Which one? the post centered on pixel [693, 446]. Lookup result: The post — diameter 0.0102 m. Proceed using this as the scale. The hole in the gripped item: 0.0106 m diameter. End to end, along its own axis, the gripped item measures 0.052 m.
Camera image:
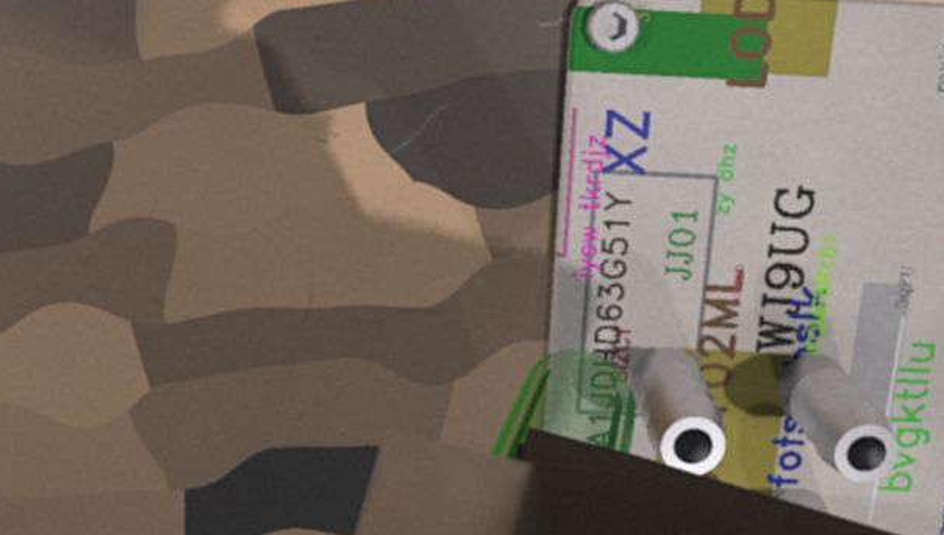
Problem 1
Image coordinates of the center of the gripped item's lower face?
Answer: (577, 403)
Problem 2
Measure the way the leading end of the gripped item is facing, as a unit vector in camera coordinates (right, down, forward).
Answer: [0.21, -0.14, 0.97]
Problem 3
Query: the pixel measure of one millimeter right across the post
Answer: 8.0
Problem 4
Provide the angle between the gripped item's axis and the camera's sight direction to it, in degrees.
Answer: 27 degrees
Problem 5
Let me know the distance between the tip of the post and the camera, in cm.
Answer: 10.4 cm
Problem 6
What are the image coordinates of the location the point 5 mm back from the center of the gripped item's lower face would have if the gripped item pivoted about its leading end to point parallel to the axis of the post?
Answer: (581, 425)
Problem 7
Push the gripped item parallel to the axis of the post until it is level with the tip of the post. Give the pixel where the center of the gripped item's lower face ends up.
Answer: (576, 396)
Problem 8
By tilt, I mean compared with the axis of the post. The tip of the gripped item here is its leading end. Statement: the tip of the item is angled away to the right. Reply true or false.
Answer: true
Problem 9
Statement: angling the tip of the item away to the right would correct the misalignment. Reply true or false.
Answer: false
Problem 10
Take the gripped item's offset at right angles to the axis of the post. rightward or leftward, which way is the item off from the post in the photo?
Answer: leftward
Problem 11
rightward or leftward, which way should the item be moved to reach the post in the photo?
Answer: rightward
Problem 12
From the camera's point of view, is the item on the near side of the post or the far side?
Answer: The near side.
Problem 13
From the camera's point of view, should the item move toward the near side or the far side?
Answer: Toward the far side.
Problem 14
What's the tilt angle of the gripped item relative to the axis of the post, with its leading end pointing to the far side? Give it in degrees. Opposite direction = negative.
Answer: 7
